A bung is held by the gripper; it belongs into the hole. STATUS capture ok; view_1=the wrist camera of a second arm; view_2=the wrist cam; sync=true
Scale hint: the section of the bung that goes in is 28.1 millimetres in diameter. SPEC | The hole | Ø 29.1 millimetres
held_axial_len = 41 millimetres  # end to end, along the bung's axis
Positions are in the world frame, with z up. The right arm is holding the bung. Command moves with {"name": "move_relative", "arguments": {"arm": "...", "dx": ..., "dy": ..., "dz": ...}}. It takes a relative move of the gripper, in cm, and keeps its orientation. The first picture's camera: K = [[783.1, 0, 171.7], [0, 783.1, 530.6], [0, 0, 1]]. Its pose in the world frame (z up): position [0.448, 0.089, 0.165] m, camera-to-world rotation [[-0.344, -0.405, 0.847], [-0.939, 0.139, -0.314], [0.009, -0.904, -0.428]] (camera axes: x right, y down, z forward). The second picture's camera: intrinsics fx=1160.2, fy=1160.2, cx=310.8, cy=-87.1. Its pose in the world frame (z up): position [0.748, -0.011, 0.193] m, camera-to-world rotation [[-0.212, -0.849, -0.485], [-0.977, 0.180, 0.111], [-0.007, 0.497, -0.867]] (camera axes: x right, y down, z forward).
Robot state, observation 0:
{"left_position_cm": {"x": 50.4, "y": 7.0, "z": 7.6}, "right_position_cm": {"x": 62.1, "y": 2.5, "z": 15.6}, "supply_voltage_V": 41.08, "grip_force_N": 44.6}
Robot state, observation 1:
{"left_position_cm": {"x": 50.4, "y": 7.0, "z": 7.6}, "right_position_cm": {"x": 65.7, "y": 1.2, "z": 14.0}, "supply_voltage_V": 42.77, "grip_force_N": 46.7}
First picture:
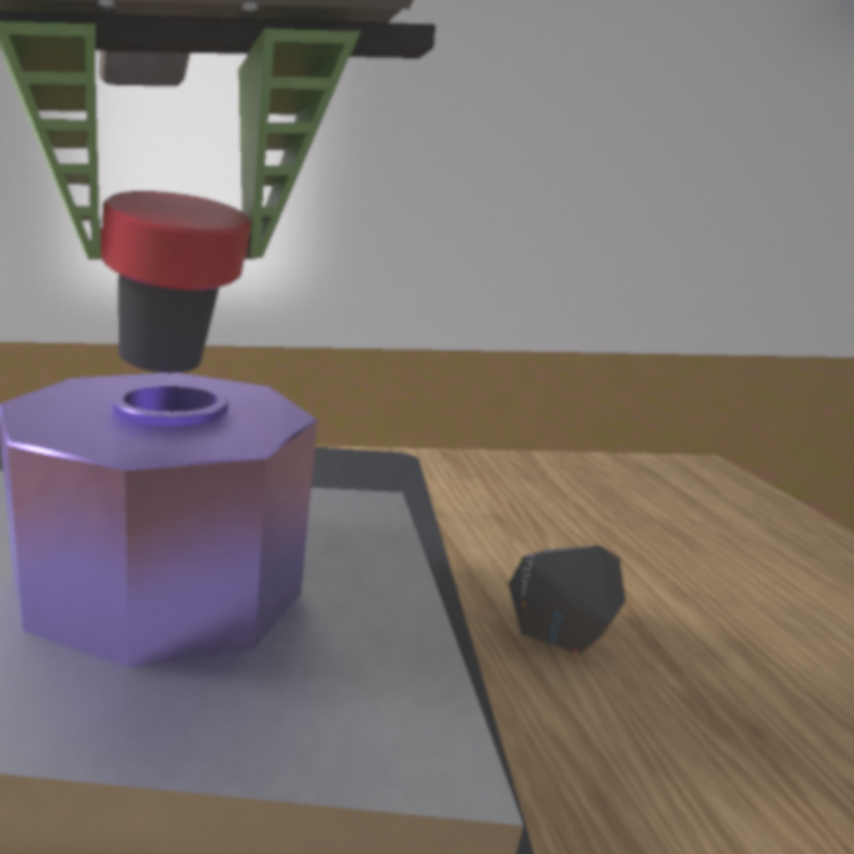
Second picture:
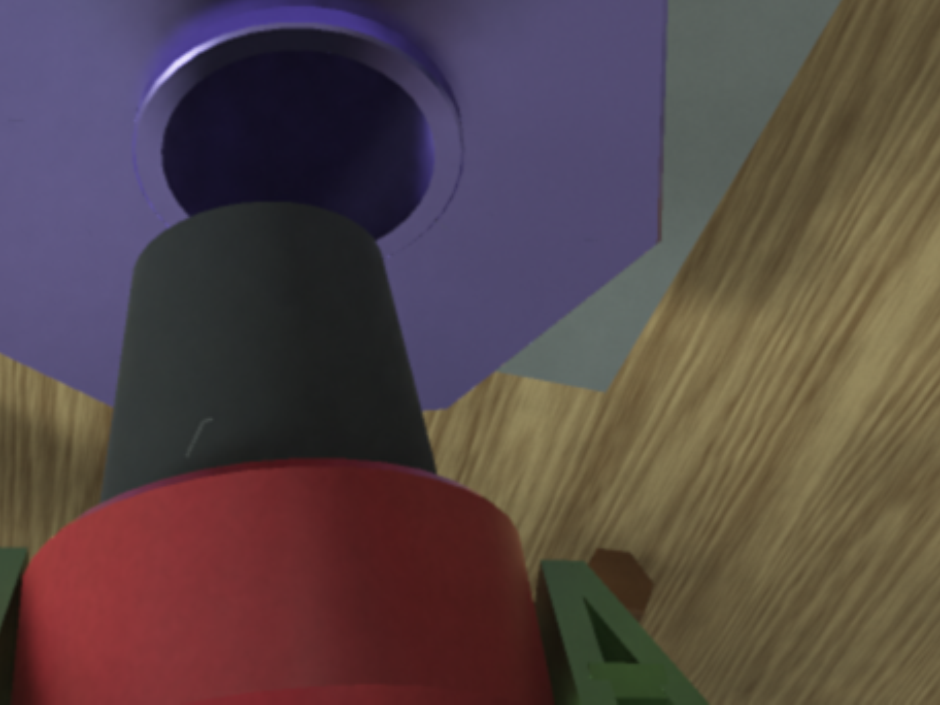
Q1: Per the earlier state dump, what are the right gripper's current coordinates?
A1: {"x": 65.7, "y": 1.2, "z": 14.0}

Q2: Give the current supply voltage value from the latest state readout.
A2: 42.77 V

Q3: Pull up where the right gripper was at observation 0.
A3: {"x": 62.1, "y": 2.5, "z": 15.6}
